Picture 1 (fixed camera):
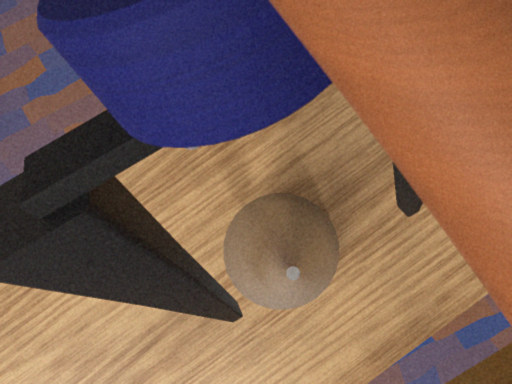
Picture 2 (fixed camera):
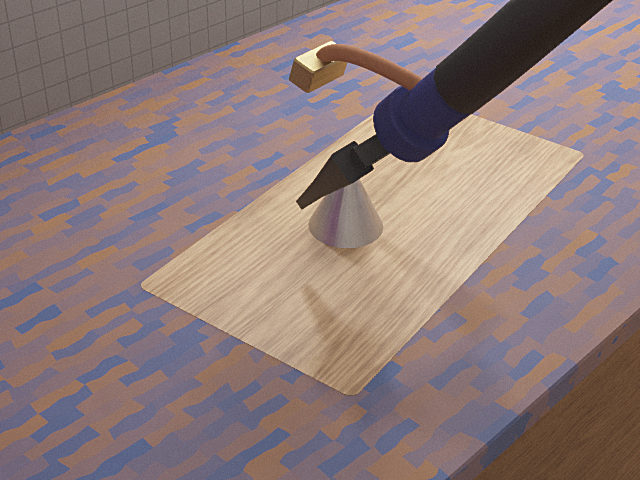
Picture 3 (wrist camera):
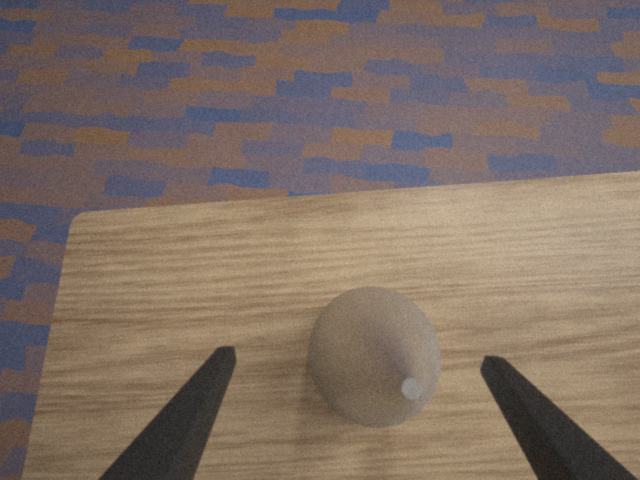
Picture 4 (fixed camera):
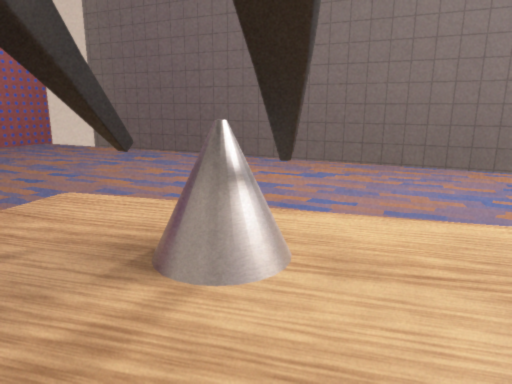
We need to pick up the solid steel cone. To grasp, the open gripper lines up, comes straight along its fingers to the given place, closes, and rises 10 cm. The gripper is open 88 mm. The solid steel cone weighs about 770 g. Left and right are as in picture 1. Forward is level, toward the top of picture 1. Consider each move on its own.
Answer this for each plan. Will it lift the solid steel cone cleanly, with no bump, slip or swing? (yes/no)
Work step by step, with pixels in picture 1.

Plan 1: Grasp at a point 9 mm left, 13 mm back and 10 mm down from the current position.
Open fingertips: [222, 330] and [376, 238]
Their height above the table: 43 mm
Way in: clear.
The fingers overlap it by 29 mm from their tips.
They meet a corner or a slope.
That's too steep for friction to hold.
Answer: no

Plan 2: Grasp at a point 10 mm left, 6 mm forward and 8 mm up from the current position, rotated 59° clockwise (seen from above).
Open fingertips: [214, 203] and [390, 297]
Their height above the table: 61 mm
Way in: clear.
Between the pads: nothing. They close 1 mm short of it.
Answer: no
